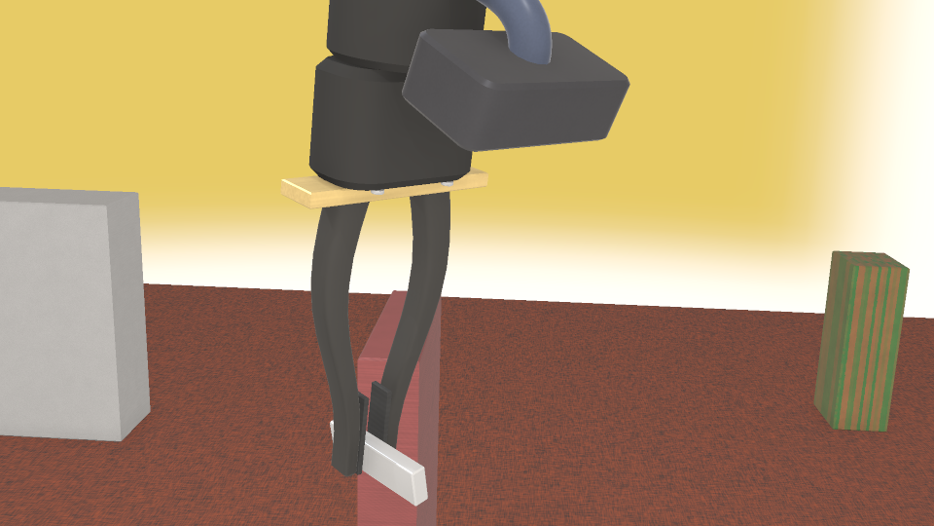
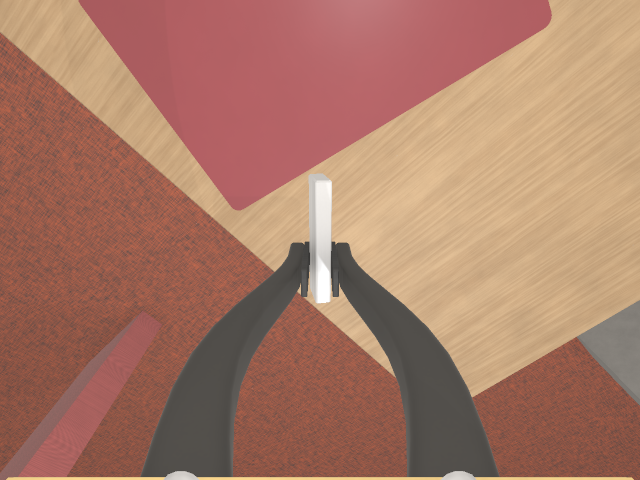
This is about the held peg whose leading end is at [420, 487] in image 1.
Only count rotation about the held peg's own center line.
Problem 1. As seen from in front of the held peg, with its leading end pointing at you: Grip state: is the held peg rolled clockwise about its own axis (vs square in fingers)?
No

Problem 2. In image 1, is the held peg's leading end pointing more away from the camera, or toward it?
Toward
